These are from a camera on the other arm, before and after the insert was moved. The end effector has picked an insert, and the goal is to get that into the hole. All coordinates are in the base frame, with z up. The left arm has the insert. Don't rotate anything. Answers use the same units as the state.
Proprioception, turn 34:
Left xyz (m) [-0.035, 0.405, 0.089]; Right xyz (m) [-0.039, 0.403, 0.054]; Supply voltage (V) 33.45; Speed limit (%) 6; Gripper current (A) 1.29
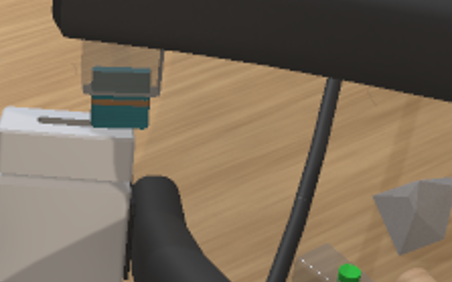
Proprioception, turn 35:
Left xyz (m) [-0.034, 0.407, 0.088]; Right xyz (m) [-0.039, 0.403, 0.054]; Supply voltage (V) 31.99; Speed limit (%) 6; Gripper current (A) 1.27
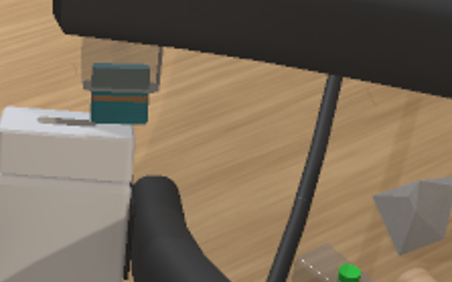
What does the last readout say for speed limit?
6%
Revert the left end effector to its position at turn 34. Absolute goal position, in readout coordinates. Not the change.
[-0.035, 0.405, 0.089]
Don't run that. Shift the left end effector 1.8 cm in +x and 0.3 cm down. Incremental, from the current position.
[0.018, 0.000, -0.003]
